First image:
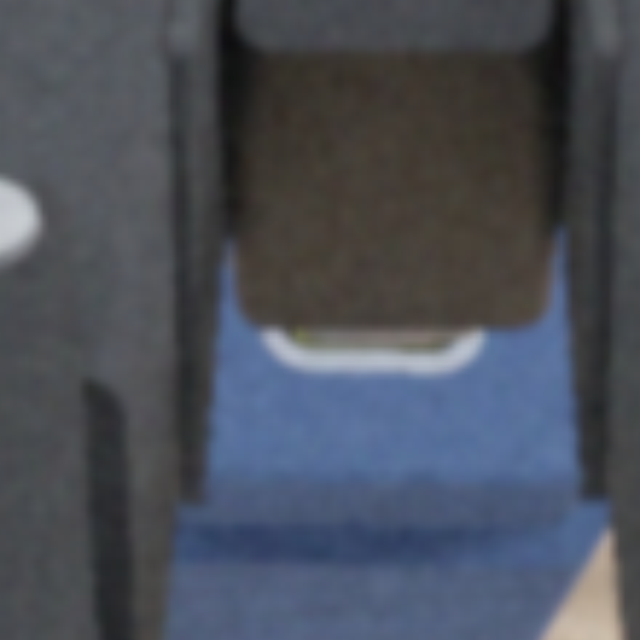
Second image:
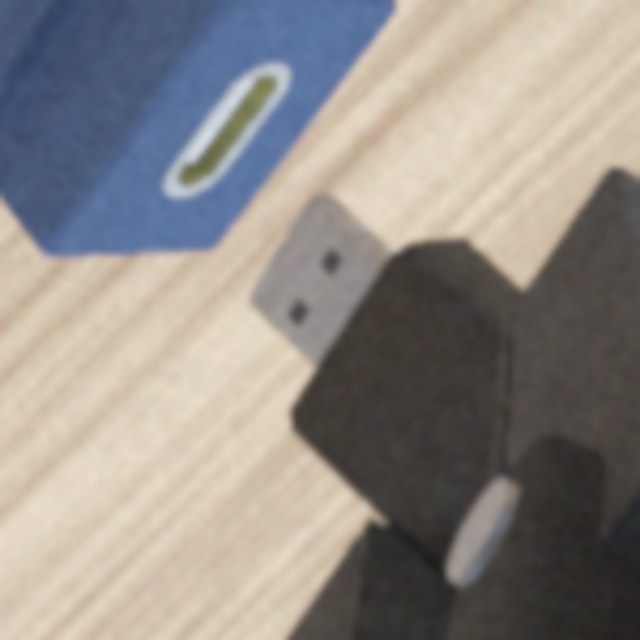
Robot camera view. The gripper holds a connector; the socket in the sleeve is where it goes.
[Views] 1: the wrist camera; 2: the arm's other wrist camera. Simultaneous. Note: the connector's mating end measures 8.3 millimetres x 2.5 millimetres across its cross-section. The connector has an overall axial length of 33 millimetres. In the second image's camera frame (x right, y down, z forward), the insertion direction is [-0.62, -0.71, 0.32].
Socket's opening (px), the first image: (372, 320)
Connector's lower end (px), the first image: (393, 317)
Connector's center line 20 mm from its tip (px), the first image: (394, 128)
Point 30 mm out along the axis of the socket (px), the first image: (443, 85)
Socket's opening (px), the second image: (226, 130)
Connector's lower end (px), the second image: (288, 247)
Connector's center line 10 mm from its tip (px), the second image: (409, 363)
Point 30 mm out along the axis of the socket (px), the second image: (539, 512)
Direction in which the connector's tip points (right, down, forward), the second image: [-0.71, -0.63, 0.30]
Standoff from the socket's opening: 9.5 mm
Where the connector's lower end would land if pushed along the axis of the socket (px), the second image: (192, 130)
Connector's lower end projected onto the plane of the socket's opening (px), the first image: (373, 380)
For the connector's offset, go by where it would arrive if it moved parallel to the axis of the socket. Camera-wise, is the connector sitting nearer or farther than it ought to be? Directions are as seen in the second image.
nearer
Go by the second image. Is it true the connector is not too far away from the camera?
Yes
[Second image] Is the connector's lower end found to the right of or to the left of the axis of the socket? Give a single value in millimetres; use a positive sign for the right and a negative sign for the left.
-1.5
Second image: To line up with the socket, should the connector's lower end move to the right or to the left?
Right
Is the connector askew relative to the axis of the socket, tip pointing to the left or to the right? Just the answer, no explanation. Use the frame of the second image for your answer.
Left
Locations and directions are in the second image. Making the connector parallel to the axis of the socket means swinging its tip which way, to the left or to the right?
Right
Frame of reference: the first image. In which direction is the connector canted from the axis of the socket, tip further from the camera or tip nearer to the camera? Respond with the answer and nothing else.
Nearer
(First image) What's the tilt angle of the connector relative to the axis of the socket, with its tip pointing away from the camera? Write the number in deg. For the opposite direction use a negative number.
-2
